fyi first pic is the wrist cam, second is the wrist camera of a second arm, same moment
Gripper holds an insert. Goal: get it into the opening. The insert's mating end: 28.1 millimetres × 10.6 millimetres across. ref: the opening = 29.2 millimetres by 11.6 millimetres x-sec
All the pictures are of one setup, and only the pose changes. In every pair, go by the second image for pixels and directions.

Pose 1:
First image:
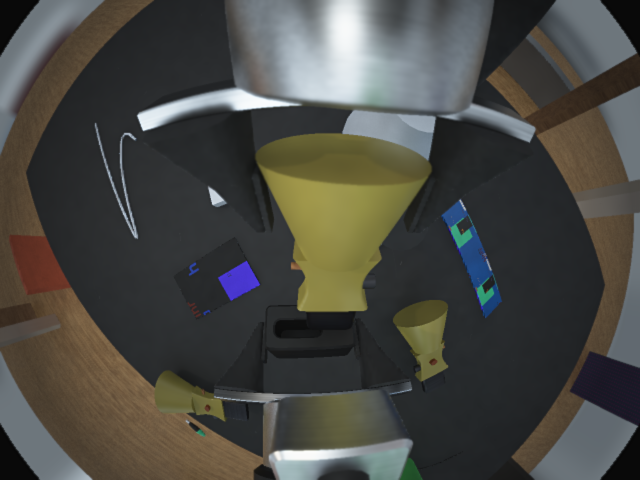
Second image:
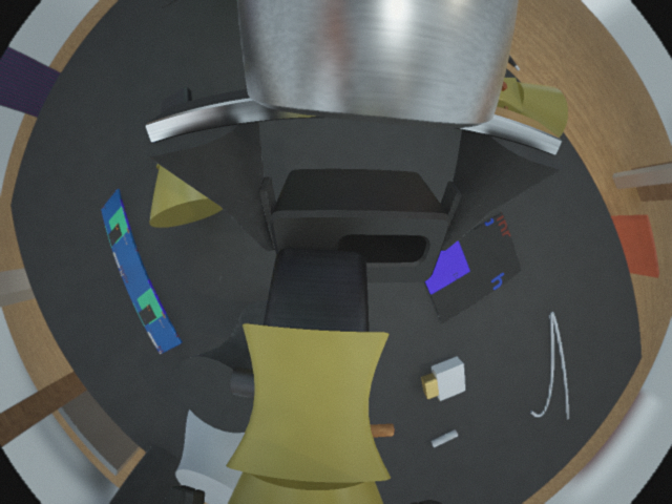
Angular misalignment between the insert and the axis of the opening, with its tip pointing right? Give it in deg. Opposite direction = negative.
3

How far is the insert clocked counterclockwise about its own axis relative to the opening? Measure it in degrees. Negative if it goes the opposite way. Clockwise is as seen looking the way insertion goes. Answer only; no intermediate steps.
-3

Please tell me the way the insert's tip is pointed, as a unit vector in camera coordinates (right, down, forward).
[0.03, -0.81, 0.58]

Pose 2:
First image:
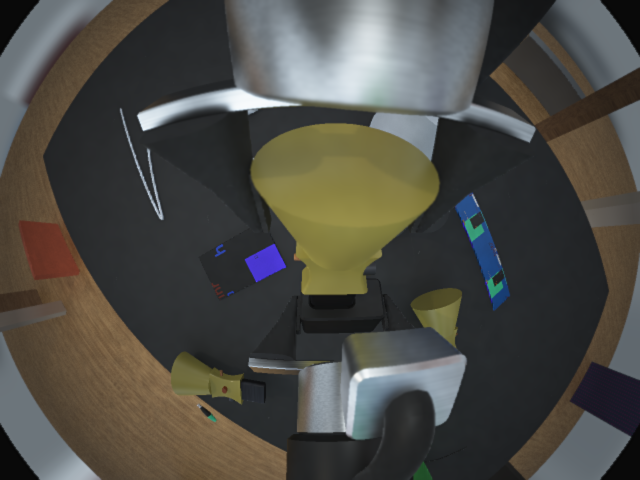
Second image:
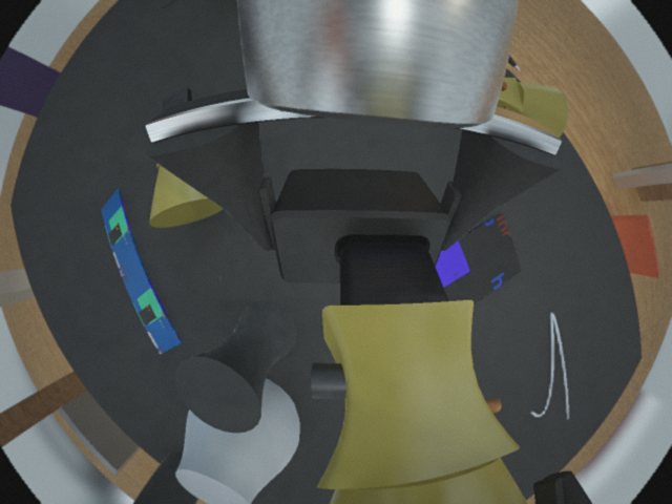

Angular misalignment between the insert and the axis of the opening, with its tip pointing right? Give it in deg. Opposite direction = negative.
0

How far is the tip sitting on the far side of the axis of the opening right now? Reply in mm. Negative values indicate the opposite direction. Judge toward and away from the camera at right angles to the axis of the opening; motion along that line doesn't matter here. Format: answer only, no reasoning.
0

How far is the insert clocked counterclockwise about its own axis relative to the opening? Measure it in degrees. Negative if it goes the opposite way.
0

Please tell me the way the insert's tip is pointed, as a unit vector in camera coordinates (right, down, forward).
[0.00, -0.65, 0.76]

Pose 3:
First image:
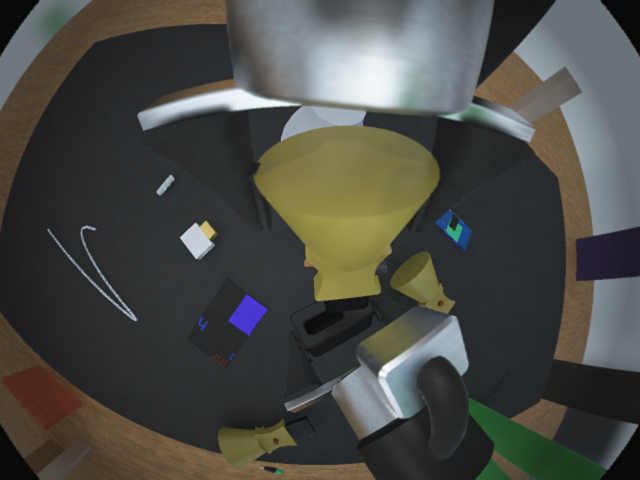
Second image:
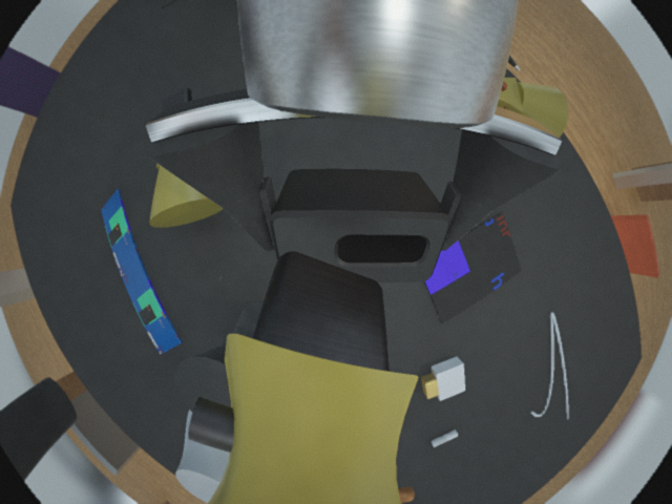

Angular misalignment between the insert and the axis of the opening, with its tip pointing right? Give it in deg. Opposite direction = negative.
3

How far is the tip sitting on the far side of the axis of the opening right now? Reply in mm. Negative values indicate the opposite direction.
-7

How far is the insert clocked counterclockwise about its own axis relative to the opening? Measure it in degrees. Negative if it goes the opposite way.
-24

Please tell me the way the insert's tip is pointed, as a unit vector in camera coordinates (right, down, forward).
[0.05, -0.65, 0.76]

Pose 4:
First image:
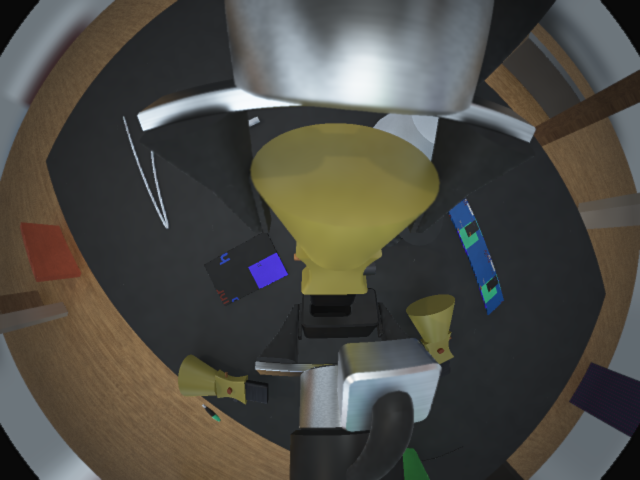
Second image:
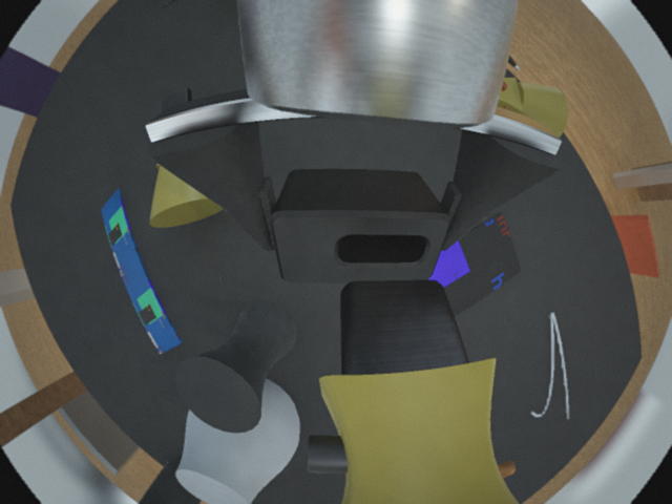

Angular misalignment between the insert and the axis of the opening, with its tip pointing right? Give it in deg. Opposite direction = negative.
0

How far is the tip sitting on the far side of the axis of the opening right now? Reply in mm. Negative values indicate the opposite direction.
0

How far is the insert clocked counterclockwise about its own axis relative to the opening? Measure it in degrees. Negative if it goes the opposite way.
0

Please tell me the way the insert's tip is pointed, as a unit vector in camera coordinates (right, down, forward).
[0.00, -0.65, 0.76]
